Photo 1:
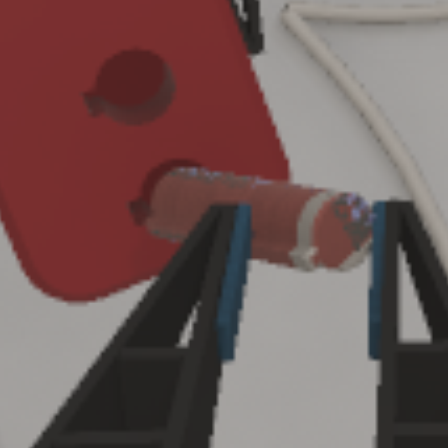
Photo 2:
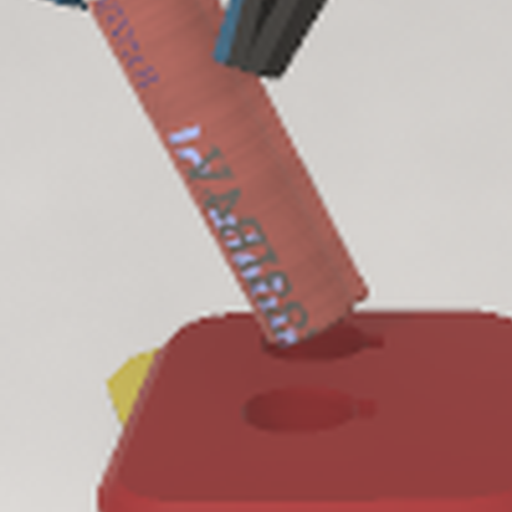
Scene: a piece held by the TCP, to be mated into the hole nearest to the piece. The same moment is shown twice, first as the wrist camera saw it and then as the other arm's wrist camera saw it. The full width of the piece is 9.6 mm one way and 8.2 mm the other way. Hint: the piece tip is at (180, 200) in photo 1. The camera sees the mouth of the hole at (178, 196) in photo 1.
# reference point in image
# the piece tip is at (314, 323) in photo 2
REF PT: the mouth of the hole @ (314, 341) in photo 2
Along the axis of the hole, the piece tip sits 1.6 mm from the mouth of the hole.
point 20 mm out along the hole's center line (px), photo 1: (199, 244)
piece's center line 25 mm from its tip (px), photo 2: (174, 58)
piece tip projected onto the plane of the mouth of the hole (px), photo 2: (315, 340)
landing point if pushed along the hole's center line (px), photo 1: (178, 197)
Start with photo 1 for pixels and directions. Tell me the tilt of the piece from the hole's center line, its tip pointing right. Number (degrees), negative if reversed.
-24
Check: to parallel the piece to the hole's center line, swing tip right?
yes
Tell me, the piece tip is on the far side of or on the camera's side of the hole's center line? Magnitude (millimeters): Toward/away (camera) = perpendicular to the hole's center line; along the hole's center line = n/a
far side, 0.2 mm
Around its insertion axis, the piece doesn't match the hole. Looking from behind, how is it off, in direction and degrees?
Counter-clockwise by 10°
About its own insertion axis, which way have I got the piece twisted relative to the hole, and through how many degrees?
Counterclockwise, through 10 degrees.
